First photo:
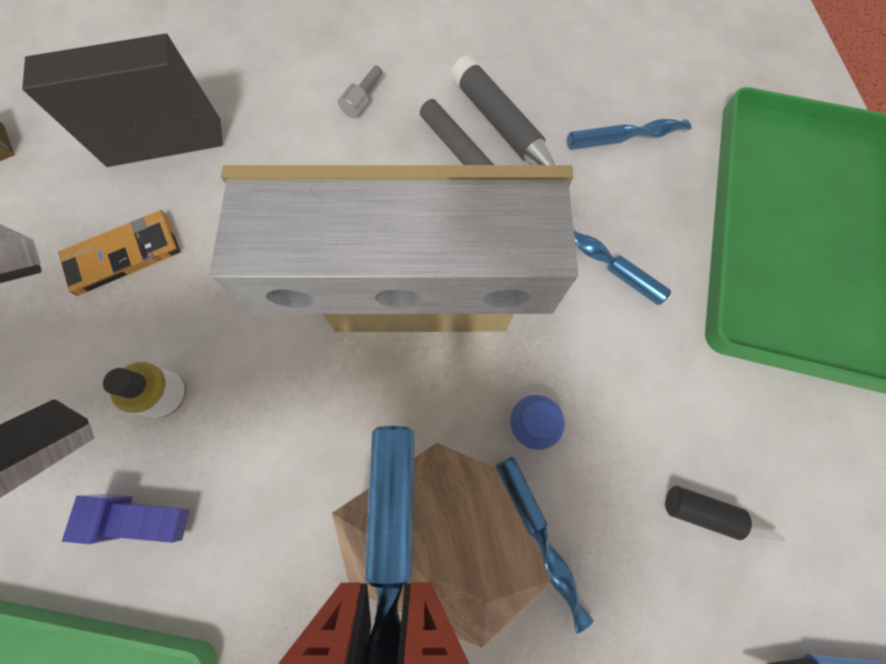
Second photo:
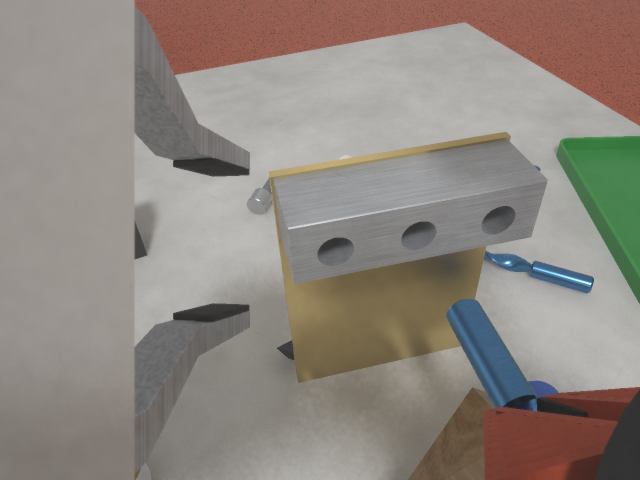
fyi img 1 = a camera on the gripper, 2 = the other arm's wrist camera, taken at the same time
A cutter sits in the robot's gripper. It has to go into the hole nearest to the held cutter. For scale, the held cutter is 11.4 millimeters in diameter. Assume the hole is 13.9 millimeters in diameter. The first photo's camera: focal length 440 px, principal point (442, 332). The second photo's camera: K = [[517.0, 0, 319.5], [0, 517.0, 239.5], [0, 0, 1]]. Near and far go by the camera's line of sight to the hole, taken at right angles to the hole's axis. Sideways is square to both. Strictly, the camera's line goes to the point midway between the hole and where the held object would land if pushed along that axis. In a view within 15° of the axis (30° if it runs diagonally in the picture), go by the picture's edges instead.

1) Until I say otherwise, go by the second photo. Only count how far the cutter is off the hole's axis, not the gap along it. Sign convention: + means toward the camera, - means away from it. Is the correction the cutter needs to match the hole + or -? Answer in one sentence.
The correction is -.
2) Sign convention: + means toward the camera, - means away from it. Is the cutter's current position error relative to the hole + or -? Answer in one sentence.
The error is +.
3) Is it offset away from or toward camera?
Toward
